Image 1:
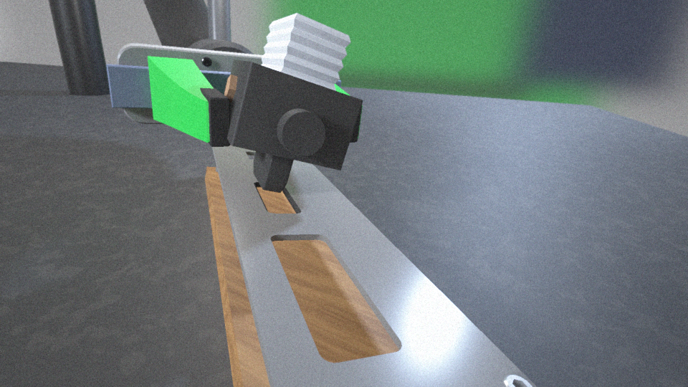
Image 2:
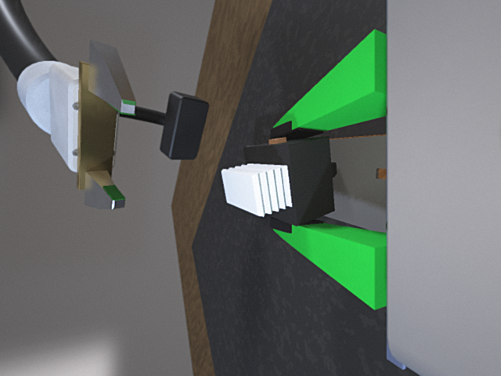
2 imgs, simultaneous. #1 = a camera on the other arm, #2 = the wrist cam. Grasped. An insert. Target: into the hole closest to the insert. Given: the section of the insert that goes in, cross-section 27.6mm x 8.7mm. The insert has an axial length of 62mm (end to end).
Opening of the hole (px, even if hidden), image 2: [310, 168]
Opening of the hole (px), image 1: [276, 196]
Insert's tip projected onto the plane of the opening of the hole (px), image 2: [323, 167]
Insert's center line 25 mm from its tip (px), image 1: [281, 124]

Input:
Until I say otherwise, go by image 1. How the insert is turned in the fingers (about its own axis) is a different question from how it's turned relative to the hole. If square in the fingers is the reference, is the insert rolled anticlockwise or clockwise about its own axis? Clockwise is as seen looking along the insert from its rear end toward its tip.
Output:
Clockwise
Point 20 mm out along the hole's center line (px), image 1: [282, 146]
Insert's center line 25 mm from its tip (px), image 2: [292, 175]
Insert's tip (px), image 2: [322, 167]
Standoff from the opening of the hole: 1.1 mm

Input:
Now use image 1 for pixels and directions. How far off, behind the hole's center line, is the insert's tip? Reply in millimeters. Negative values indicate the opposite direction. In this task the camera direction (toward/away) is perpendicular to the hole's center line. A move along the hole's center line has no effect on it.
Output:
+12.0

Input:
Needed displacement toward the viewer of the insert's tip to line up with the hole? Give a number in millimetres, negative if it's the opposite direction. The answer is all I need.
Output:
+12.0
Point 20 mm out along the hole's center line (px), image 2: [286, 170]
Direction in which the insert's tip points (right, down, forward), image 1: [-0.30, 0.93, 0.23]
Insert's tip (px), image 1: [266, 182]

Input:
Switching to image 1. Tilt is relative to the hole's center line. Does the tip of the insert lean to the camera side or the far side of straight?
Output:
It leans to the camera side, by 4°.

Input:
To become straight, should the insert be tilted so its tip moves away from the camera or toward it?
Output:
It should be tilted so its tip moves away from the camera.
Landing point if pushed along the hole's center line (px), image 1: [265, 184]

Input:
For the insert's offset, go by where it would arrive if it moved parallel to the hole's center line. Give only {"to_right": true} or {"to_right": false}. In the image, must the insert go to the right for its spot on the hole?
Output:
{"to_right": true}

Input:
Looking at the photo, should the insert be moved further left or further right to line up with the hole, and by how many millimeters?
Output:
Further right, 4.5 mm

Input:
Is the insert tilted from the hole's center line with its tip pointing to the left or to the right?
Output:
Left

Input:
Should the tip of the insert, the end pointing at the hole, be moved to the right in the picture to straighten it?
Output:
Yes
